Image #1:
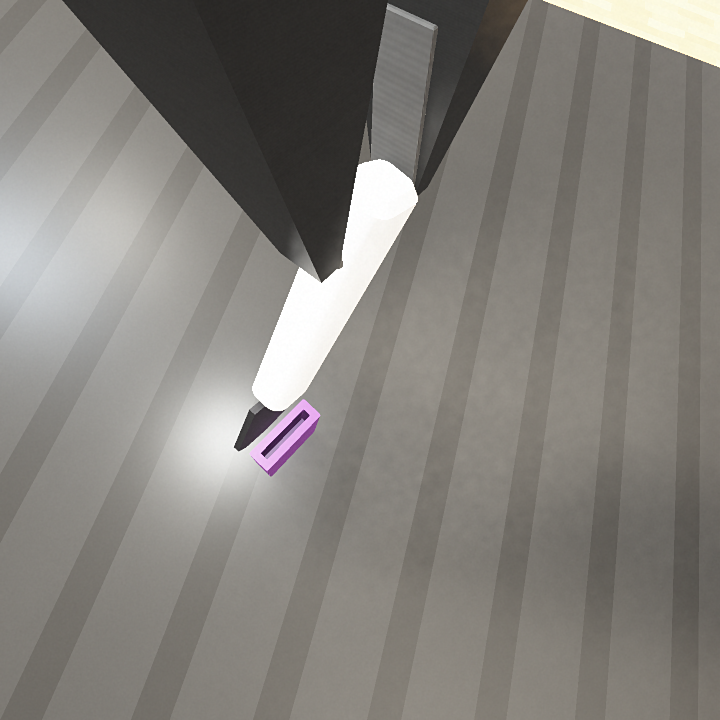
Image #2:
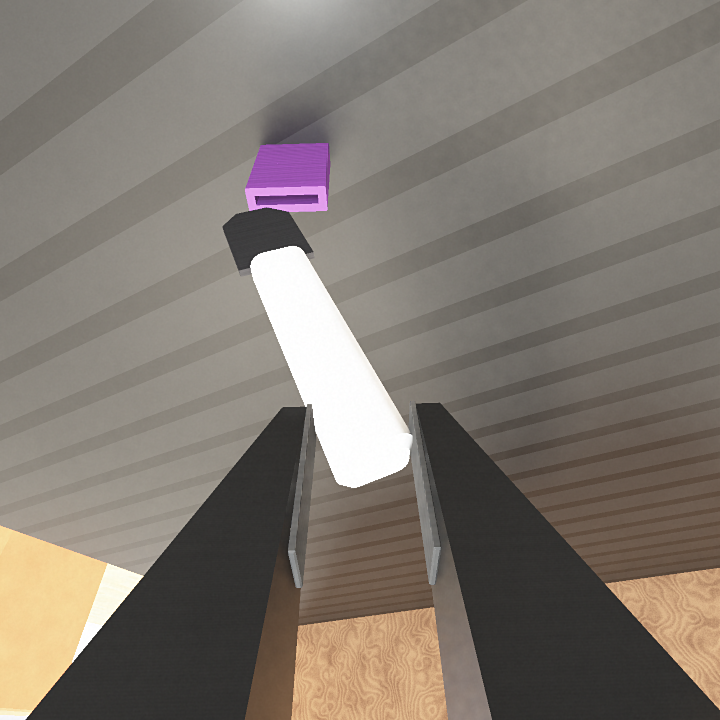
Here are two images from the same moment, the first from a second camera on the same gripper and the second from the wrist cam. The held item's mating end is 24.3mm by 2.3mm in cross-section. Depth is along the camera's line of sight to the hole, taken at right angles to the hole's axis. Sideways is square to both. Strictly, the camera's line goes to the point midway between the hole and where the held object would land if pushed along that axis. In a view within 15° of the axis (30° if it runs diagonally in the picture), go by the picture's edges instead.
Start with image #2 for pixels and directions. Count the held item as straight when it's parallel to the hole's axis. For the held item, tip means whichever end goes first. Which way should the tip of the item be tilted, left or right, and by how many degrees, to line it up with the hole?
Right, 19.7 degrees
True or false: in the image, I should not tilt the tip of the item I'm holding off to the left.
True
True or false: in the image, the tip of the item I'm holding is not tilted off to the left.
False
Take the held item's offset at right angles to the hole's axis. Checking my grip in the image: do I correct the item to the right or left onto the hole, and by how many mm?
Right, 11.7 mm
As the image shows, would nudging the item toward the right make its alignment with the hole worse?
No
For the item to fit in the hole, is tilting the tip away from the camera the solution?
No
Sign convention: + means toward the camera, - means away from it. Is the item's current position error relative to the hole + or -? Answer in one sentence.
The error is +.
